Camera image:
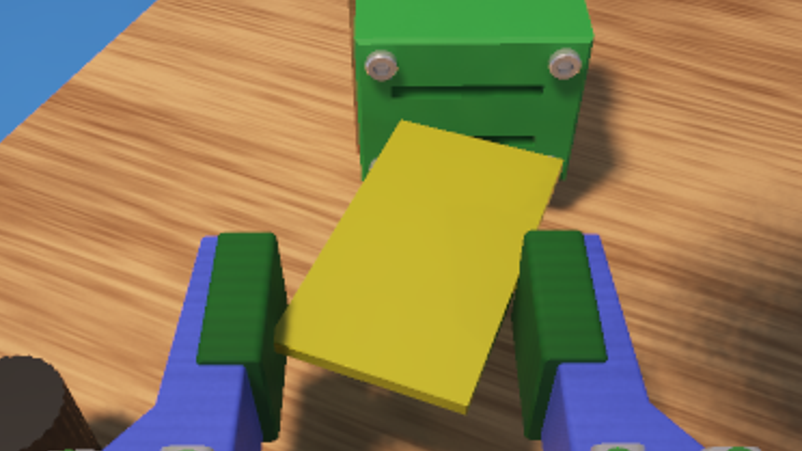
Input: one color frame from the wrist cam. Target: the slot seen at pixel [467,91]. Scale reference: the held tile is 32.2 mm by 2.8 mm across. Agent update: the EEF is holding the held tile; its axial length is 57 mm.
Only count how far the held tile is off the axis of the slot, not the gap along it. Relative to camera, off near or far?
Near
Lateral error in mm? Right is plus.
2 mm
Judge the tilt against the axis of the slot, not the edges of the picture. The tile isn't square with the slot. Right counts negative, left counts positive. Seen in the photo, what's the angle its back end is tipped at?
21.2°
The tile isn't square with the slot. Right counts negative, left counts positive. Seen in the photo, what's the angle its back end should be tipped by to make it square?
-21.2°
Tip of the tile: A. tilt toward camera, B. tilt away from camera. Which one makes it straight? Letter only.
A
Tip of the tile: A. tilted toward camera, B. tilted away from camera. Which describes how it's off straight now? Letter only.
B
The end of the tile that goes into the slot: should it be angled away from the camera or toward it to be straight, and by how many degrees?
Toward the camera, 4.2°
